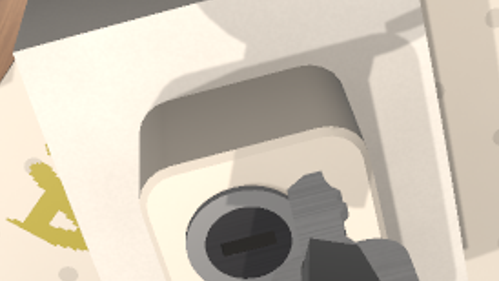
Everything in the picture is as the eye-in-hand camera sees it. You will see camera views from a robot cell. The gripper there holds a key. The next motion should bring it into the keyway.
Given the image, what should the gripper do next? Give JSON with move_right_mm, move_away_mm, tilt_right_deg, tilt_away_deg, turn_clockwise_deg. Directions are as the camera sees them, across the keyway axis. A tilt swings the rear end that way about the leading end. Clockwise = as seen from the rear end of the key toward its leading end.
{"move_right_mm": -12.6, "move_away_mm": 16.4, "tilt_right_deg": 0, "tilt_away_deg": 0, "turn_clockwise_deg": -1}

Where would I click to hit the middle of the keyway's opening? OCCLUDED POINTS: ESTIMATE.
(248, 243)

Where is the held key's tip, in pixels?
(313, 179)

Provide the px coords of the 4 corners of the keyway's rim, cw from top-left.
(219, 243), (273, 230), (277, 243), (224, 256)

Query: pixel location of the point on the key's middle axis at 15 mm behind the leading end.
(329, 232)

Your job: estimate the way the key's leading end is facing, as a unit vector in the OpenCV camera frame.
[-0.12, -0.42, 0.90]

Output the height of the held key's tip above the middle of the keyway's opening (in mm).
10.1 mm

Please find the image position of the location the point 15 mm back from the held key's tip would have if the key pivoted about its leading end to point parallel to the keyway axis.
(329, 233)

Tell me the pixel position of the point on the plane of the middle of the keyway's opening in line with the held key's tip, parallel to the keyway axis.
(304, 146)
